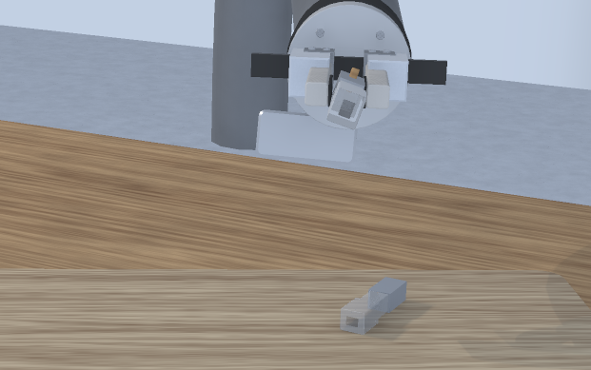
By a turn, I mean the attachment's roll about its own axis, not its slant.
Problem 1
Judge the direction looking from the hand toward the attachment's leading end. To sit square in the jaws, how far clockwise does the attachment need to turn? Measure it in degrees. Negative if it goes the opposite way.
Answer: 18

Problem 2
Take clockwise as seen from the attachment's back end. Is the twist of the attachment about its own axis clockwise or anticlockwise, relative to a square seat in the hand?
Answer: anticlockwise

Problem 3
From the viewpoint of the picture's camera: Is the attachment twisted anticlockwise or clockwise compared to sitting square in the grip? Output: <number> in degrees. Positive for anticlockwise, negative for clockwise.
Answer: -18

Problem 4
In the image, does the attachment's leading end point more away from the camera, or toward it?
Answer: toward

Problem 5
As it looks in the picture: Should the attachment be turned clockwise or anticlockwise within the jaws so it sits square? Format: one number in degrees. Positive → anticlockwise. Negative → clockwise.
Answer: 18
